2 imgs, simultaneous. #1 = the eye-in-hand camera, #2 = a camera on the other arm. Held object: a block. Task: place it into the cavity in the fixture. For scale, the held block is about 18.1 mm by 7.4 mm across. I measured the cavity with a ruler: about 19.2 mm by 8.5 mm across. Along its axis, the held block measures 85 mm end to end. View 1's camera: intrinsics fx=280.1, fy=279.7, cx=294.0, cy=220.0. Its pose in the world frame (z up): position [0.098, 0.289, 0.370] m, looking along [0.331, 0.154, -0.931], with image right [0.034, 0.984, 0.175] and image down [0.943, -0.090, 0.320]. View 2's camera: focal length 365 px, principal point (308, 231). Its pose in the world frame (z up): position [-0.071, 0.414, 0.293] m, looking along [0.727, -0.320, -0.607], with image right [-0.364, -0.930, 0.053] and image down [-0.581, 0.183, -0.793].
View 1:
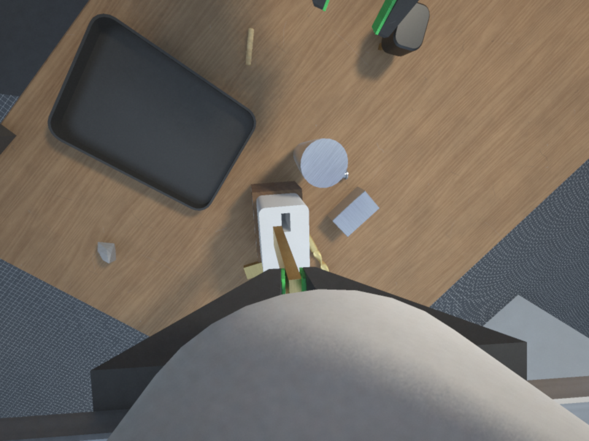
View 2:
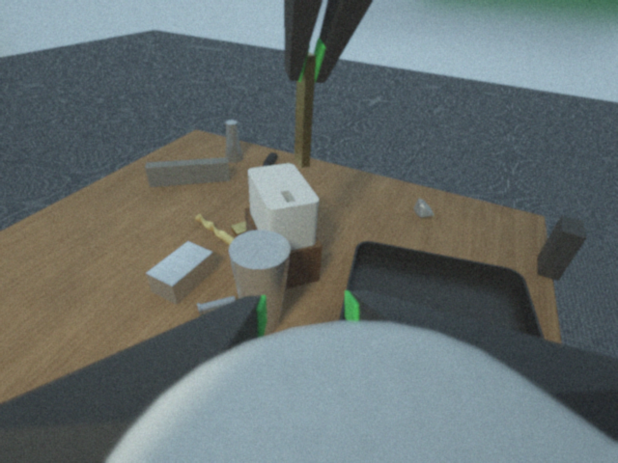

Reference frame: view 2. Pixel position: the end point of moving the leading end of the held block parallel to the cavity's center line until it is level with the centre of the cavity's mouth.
(300, 194)
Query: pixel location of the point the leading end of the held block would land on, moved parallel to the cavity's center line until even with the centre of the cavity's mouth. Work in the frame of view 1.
(273, 223)
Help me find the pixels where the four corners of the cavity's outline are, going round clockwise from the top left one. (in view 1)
(281, 213), (290, 212), (290, 231), (282, 232)
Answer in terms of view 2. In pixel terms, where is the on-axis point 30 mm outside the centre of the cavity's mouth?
(288, 165)
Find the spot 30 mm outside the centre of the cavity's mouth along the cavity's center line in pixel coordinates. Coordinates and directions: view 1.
(291, 234)
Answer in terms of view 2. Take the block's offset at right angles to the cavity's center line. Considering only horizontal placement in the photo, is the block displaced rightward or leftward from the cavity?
It's displaced rightward.
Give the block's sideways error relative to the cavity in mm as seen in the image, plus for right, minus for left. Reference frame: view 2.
+11.1 mm
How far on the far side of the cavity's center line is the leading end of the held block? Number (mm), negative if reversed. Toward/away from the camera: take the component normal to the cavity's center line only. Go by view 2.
4.1
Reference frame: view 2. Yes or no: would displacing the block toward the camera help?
Yes
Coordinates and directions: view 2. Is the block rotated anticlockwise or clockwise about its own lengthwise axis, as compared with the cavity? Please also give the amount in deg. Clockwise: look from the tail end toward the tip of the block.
Clockwise, 0.6°
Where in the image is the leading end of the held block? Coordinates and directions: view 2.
(301, 162)
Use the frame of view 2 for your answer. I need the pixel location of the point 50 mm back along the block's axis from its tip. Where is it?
(304, 103)
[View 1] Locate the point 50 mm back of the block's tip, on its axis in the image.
(286, 263)
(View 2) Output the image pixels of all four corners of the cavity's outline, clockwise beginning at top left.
(280, 191), (289, 190), (296, 201), (286, 202)
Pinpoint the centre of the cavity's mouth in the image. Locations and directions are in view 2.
(288, 196)
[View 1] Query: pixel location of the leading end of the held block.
(277, 235)
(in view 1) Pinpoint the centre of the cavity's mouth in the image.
(286, 222)
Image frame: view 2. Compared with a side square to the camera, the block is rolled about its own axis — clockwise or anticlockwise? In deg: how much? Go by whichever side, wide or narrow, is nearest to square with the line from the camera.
Anticlockwise, 21.1°
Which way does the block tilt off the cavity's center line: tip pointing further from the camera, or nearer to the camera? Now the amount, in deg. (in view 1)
Nearer, 0.6°
